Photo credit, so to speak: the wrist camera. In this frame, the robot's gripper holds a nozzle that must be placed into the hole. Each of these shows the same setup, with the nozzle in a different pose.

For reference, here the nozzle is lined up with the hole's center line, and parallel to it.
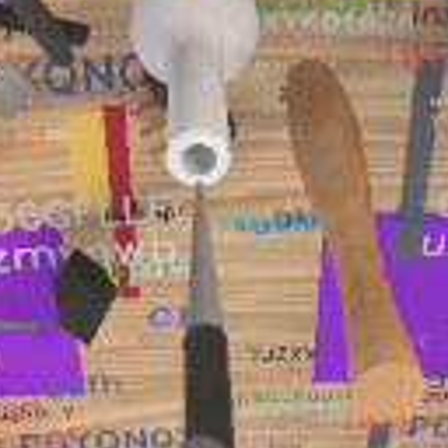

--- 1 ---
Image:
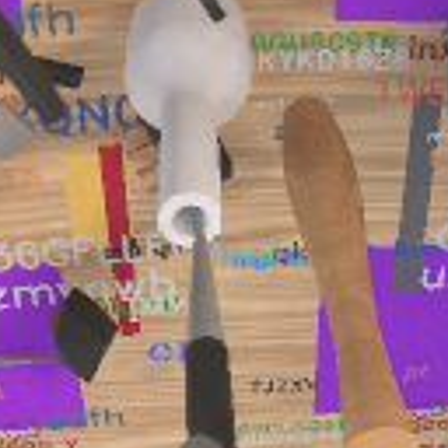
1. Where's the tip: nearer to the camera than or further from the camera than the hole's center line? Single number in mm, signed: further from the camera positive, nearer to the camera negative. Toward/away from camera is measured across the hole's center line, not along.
-3

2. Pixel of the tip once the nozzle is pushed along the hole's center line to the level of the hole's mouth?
x=198, y=210

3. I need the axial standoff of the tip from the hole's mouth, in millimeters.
1 mm

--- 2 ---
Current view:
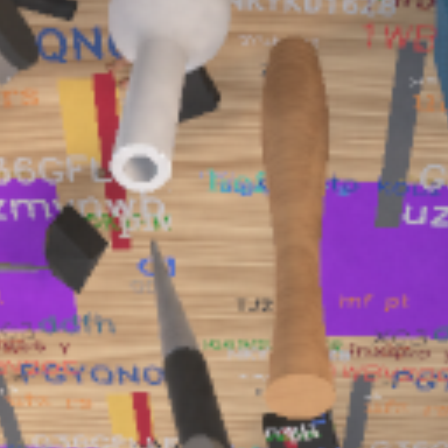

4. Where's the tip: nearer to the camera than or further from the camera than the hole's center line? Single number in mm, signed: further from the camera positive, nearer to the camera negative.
+1

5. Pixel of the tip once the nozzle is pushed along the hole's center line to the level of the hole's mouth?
x=162, y=176

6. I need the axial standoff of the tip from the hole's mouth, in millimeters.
23 mm

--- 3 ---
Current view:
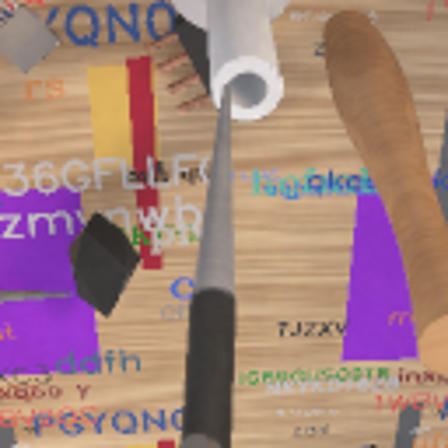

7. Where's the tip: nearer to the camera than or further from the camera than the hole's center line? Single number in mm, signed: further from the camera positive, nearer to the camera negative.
-3

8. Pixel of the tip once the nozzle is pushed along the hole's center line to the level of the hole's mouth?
x=225, y=79

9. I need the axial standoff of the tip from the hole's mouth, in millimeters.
4 mm

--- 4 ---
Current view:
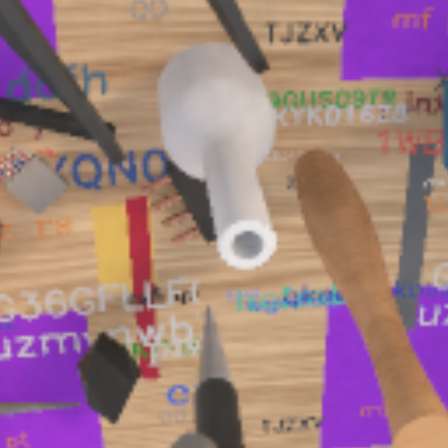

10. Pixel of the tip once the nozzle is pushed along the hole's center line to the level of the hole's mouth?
x=199, y=252

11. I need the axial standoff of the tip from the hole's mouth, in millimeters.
25 mm

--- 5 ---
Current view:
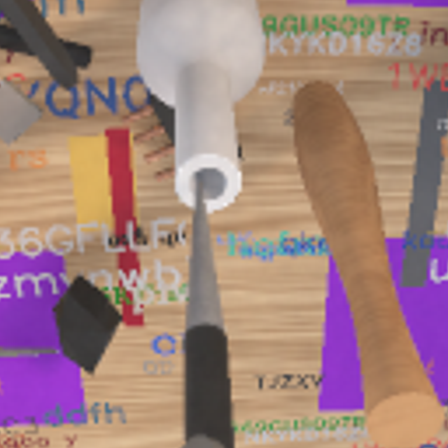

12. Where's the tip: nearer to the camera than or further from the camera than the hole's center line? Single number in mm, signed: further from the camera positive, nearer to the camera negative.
-1

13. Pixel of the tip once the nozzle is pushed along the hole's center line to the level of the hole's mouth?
x=199, y=179

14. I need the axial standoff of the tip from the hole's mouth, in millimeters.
1 mm

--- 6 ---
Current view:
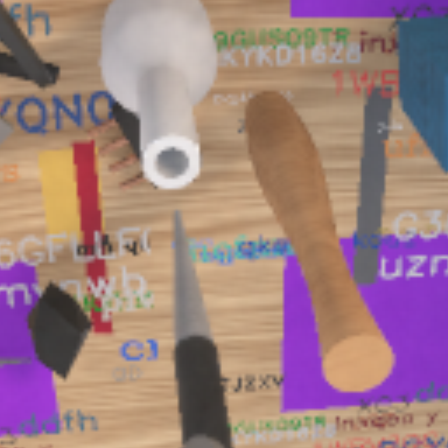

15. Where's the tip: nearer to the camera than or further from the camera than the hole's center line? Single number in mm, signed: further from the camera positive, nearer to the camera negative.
0

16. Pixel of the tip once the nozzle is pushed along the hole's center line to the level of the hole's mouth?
x=171, y=162

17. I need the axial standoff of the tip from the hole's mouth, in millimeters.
25 mm

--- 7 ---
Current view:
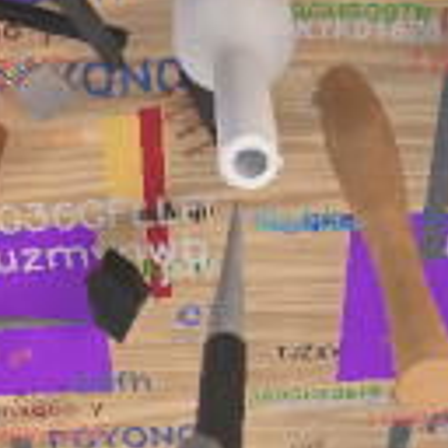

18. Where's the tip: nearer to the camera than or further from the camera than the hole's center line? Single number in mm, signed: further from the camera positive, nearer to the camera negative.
-1

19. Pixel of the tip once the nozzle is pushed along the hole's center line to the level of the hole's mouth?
x=234, y=163

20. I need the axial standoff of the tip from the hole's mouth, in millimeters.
16 mm
